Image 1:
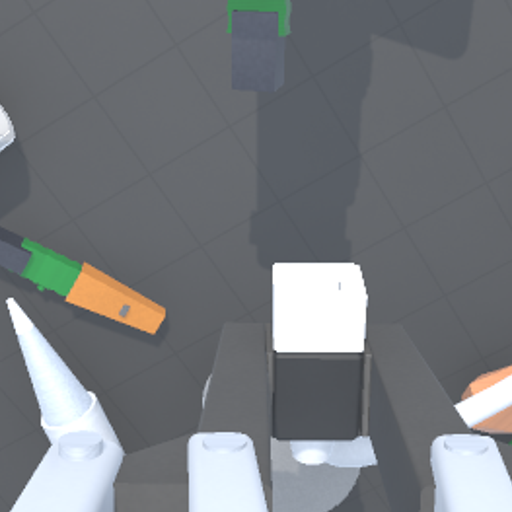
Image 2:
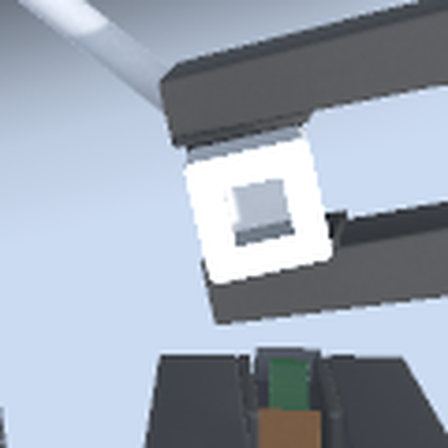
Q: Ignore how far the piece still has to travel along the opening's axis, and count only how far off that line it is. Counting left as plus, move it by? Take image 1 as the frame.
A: -9.3 mm
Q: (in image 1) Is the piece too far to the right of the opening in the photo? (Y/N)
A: N
